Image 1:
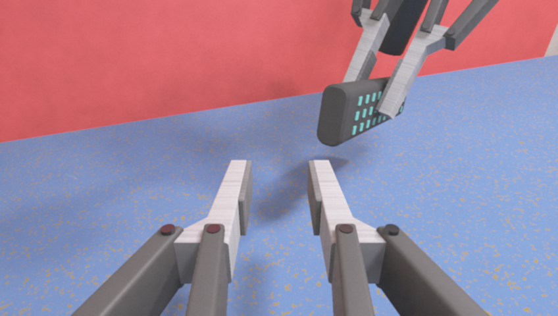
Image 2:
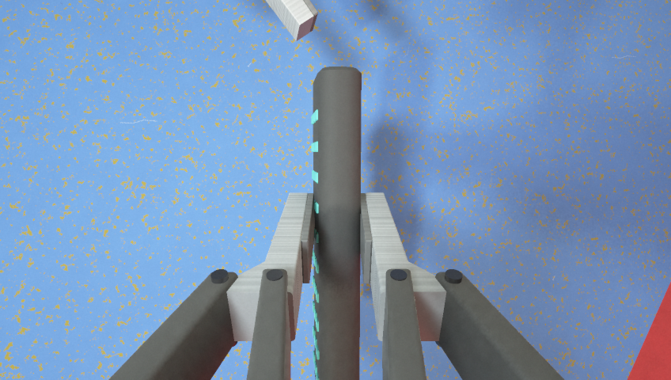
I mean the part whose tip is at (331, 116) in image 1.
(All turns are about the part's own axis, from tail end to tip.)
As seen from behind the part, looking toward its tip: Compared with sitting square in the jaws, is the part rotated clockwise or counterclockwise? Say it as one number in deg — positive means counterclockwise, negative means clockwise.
-8
